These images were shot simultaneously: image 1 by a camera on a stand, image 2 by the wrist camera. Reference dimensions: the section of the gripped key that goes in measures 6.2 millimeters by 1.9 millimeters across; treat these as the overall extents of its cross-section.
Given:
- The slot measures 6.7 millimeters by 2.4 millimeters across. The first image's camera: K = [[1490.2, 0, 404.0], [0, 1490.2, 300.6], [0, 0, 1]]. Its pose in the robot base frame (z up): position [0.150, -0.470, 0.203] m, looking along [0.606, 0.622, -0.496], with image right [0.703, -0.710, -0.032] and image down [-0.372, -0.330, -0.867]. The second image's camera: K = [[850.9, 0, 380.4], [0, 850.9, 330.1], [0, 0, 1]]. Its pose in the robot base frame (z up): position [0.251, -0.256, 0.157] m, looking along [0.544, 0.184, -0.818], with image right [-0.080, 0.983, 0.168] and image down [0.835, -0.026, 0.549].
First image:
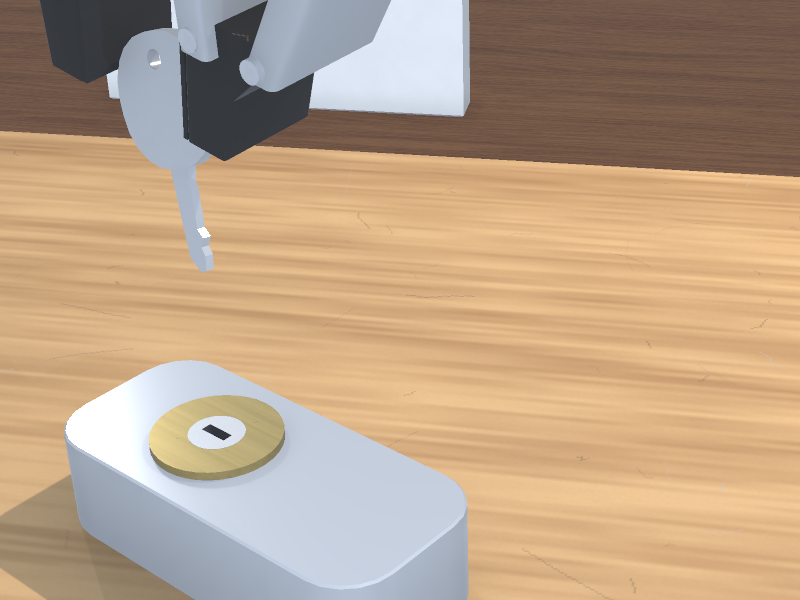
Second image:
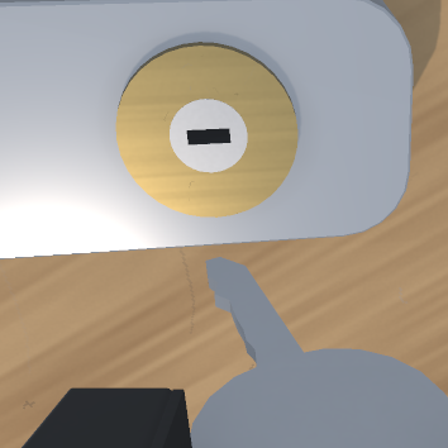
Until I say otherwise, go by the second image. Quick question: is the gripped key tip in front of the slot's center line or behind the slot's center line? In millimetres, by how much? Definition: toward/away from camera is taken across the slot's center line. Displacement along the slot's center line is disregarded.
Behind, 2.4 mm

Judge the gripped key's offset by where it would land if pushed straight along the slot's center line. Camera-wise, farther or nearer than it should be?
Farther

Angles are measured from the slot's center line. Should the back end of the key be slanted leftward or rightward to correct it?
It should be slanted leftward.

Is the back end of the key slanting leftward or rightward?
It slants rightward.

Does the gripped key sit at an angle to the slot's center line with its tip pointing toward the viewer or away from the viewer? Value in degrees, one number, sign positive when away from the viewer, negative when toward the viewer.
-6.0

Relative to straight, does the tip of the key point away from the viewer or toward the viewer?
toward

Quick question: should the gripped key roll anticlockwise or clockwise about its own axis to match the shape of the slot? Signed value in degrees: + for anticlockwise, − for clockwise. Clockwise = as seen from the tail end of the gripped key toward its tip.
-0.4
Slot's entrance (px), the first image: (216, 432)
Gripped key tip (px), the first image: (207, 270)
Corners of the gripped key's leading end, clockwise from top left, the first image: (200, 271), (207, 268), (213, 268), (206, 271)
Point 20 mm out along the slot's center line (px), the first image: (207, 351)
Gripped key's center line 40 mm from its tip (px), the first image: (162, 69)
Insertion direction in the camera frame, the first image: [0.03, 0.87, 0.50]
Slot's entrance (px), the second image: (208, 136)
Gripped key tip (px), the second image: (213, 264)
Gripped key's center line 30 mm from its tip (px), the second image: (315, 426)
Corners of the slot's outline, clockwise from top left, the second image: (186, 130), (229, 128), (230, 142), (188, 144)
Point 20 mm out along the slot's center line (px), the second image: (209, 188)
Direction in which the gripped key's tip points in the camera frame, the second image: [-0.47, -0.59, 0.65]
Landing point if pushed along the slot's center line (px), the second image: (211, 150)
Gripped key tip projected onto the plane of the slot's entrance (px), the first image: (224, 426)

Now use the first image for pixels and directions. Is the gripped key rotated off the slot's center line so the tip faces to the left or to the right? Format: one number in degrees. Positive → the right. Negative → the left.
6.1

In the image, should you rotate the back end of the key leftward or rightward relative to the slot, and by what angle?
Rightward, 6.1°
